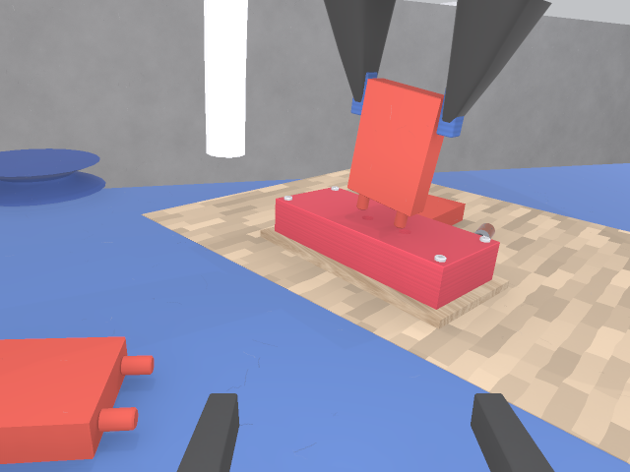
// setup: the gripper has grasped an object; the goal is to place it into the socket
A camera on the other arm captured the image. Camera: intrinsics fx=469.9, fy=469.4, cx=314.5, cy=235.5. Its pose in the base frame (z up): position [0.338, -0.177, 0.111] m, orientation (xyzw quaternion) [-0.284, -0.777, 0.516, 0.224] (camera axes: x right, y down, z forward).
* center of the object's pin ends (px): (380, 216)
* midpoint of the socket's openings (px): (385, 224)
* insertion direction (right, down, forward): [-0.05, 0.93, 0.37]
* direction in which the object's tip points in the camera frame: [-0.15, 0.88, 0.45]
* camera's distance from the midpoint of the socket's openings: 25.6 cm
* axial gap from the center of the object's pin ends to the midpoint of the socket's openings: 0.2 cm
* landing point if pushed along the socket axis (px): (379, 220)

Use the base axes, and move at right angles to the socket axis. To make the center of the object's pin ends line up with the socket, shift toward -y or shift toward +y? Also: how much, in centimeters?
0.6 cm +y

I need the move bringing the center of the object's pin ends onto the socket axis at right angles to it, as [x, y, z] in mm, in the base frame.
[2.2, 6.1, 0.0]

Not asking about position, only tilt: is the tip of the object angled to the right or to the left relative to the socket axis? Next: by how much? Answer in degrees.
6.1 degrees left

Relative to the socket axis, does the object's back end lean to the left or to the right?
right

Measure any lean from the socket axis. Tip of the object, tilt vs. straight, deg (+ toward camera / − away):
-4.8°

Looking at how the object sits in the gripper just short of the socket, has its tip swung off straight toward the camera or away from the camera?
Its tip has swung 4.8° away from the camera.

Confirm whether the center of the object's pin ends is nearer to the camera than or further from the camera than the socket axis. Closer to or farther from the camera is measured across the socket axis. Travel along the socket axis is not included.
further

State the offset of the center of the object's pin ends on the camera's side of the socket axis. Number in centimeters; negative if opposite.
-0.6

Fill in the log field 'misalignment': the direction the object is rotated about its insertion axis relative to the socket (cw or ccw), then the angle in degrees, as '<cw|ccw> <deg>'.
ccw 5.1

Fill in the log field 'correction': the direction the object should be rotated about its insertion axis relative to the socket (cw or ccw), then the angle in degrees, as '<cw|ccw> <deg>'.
cw 5.1

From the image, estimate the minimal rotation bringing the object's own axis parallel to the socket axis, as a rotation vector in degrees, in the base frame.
[8, 0, 0]

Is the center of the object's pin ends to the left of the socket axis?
yes

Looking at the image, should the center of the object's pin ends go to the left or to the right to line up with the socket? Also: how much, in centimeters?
0.3 cm right
